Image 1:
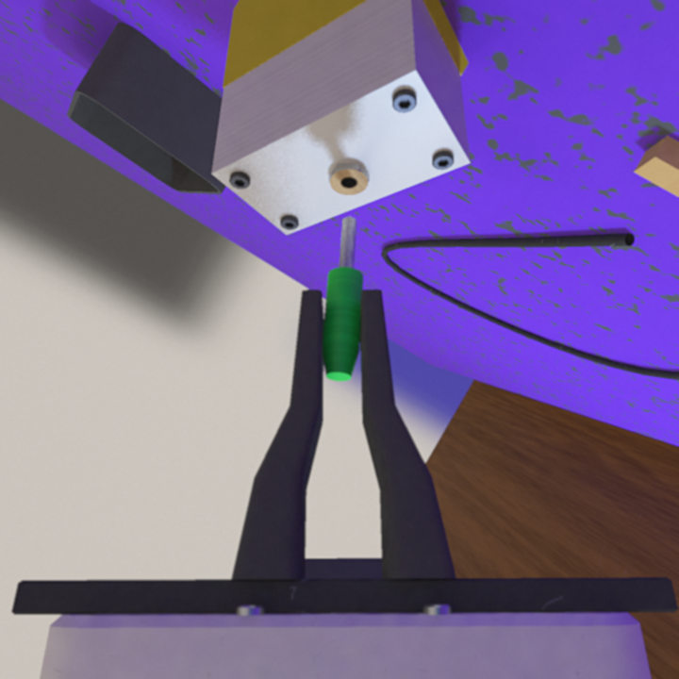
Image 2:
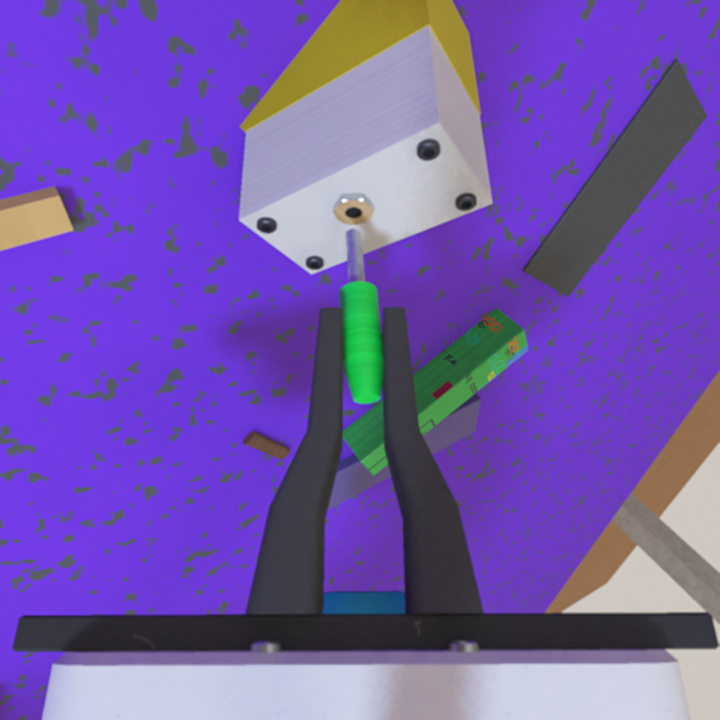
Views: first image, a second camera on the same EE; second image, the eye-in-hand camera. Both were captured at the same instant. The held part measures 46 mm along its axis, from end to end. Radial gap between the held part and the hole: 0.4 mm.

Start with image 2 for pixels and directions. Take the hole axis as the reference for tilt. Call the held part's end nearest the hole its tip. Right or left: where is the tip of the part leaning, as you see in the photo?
left
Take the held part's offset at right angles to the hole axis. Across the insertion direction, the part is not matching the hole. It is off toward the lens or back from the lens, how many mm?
Toward the lens, 4 mm.
